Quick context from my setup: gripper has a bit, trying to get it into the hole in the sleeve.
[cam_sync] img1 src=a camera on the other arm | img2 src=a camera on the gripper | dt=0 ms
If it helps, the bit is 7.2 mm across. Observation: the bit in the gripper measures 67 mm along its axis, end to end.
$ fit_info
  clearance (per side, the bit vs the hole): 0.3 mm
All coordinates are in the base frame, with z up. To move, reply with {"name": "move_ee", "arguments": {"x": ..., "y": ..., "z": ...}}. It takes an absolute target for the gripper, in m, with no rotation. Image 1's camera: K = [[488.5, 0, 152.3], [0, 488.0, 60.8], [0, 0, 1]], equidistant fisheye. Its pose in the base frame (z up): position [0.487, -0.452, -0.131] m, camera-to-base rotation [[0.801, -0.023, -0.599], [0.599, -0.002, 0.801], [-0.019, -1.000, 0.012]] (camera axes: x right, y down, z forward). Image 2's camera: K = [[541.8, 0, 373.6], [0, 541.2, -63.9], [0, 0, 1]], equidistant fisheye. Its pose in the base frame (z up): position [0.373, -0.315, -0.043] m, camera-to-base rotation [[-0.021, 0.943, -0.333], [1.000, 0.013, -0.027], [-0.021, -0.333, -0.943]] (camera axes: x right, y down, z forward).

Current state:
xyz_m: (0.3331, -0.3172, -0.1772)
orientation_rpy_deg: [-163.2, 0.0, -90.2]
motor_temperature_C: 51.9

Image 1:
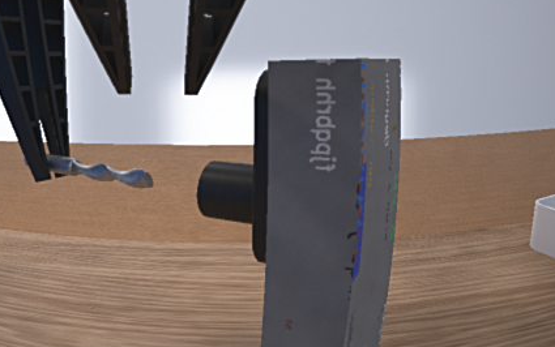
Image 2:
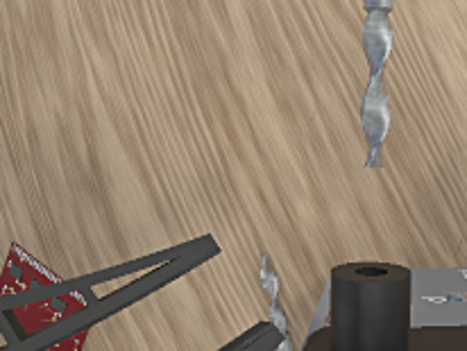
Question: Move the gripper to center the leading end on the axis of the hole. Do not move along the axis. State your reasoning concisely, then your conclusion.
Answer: Now at (0.3331, -0.3172, -0.1772)
Move by (0.0000, -0.0002, -0.0001)
x: 0.3331 + 0.0000 = 0.3331
y: -0.3172 - 0.0002 = -0.3174
z: -0.1772 - 0.0001 = -0.1773
Answer: {"name": "move_ee", "arguments": {"x": 0.3331, "y": -0.3174, "z": -0.1773}}
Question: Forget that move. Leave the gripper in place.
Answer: {"name": "move_ee", "arguments": {"x": 0.3331, "y": -0.3172, "z": -0.1772}}
